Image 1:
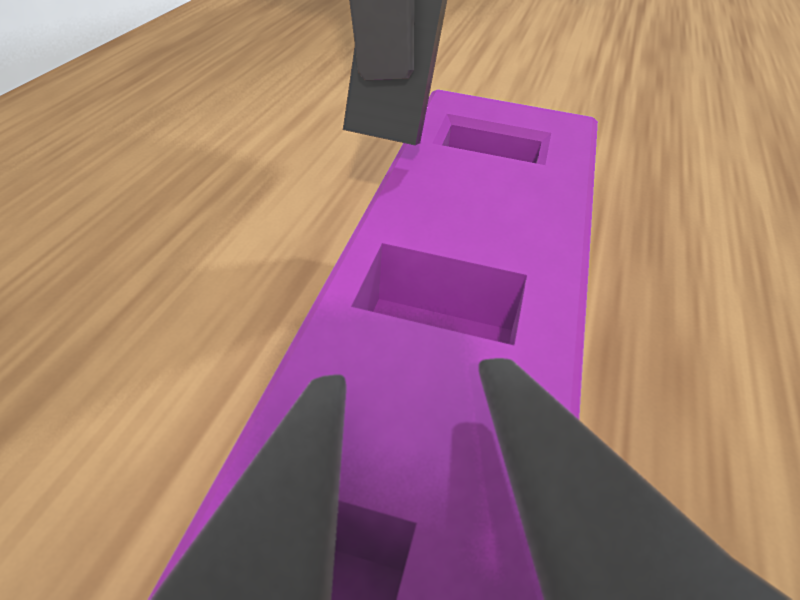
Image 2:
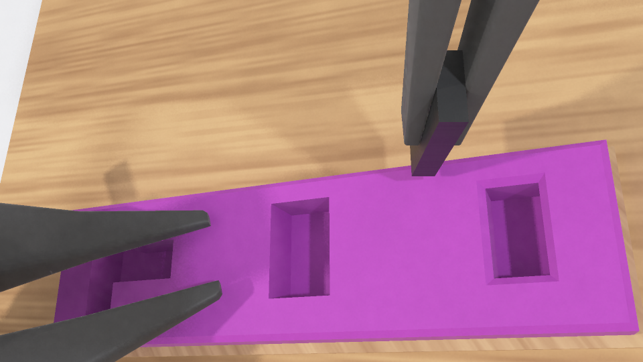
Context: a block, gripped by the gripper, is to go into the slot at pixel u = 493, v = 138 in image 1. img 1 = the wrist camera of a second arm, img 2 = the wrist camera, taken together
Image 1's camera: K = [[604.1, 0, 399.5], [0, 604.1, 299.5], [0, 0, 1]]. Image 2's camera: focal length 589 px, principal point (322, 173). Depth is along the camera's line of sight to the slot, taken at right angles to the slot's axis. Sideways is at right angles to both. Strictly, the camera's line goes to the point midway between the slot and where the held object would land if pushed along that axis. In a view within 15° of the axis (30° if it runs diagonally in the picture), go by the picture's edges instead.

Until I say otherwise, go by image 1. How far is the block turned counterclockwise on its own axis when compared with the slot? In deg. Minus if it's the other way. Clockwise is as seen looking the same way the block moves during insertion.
0
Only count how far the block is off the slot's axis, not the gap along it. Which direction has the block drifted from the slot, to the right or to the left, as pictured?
It has drifted to the left.
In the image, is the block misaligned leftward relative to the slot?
Yes
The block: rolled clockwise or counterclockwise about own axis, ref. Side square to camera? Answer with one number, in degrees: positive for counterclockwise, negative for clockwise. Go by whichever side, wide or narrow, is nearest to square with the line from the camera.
-13
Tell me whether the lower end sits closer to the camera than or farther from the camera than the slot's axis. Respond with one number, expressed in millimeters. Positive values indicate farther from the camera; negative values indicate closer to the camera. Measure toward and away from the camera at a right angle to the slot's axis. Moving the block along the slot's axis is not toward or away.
-18.4
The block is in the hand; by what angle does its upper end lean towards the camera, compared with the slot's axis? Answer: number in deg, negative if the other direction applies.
-22
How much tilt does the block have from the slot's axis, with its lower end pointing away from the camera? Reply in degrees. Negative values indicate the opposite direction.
-22
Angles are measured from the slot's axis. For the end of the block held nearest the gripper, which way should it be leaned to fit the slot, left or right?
left
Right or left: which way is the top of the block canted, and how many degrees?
Right, 5 degrees
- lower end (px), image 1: (381, 136)
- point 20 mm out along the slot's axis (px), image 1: (507, 62)
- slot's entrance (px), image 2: (515, 228)
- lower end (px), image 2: (421, 146)
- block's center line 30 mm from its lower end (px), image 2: (443, 101)
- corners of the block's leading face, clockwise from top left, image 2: (408, 118), (430, 118), (434, 176), (411, 176)
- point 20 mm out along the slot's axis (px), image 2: (508, 209)
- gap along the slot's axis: 6.6 mm
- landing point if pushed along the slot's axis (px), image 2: (426, 154)
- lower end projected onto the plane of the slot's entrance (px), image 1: (380, 161)
